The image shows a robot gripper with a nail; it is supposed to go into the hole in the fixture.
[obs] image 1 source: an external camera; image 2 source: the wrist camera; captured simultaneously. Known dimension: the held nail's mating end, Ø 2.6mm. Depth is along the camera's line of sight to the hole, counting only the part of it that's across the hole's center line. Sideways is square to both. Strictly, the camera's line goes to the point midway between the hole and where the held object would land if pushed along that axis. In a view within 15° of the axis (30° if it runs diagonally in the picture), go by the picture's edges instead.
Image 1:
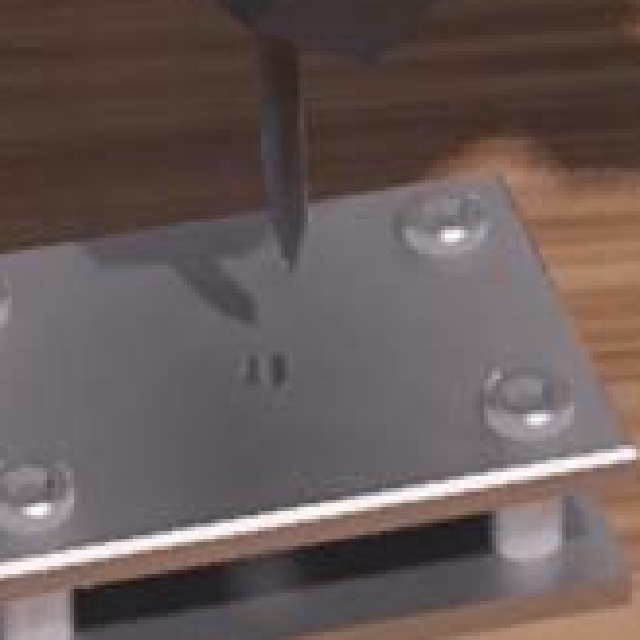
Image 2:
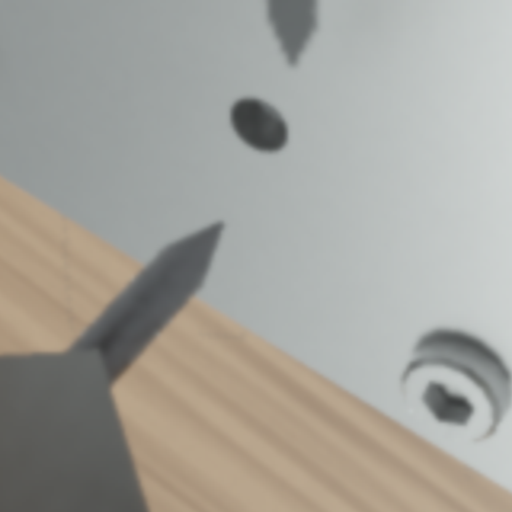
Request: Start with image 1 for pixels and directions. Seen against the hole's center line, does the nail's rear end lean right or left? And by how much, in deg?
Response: 2 degrees left
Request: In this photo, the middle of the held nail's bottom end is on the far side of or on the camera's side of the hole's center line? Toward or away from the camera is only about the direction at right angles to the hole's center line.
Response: far side
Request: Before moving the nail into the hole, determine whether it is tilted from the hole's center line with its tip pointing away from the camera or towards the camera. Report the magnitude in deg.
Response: 4 degrees towards
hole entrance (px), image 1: (267, 369)
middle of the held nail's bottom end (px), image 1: (291, 270)
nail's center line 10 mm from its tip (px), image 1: (283, 135)
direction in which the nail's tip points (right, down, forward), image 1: [0.01, 0.85, 0.53]
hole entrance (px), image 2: (259, 125)
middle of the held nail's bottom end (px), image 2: (221, 224)
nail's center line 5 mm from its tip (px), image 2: (168, 281)
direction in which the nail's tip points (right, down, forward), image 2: [0.50, -0.58, 0.65]
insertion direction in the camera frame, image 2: [0.50, -0.63, 0.59]
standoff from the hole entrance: 7 mm
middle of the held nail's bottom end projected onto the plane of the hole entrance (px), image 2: (292, 136)
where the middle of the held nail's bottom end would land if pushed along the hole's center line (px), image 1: (292, 360)
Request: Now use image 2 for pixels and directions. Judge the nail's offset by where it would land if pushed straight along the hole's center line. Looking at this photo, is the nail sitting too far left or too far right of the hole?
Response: It's sitting too far right.
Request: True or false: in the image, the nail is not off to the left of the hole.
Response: True
